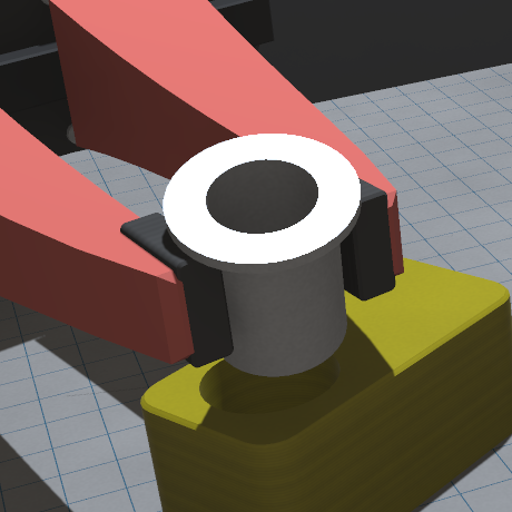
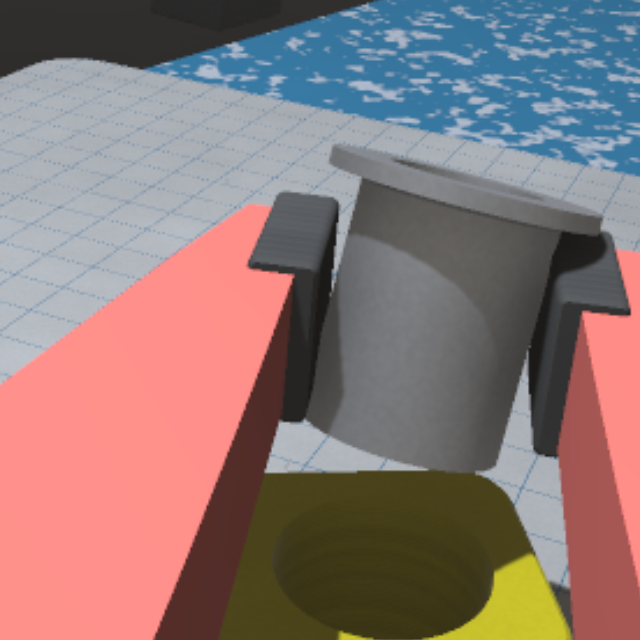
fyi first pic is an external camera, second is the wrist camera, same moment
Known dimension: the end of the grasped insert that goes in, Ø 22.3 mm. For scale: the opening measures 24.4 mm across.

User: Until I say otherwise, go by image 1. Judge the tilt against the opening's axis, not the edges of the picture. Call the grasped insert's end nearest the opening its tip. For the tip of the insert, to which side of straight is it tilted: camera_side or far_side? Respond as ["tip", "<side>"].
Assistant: ["tip", "far_side"]
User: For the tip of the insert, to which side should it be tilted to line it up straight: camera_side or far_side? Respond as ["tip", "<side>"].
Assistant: ["tip", "camera_side"]
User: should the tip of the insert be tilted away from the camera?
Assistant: no
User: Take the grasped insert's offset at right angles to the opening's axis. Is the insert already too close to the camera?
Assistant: Yes
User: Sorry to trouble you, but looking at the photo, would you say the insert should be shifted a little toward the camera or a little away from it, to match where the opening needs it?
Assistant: away
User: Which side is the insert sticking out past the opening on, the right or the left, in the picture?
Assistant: right
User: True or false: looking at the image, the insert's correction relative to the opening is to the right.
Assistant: False
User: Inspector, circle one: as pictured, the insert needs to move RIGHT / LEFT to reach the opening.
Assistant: Left
